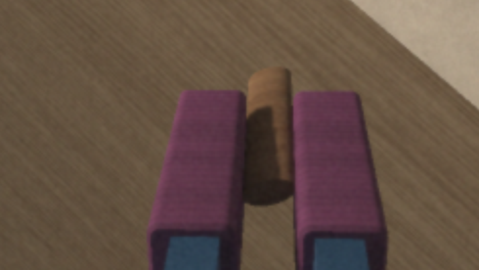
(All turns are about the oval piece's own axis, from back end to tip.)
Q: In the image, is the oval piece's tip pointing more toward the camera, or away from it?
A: away
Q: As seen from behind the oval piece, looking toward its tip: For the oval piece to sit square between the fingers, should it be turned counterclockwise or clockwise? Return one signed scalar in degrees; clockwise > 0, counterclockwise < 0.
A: 17
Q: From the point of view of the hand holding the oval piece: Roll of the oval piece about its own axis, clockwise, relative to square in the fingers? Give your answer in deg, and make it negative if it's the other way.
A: -17
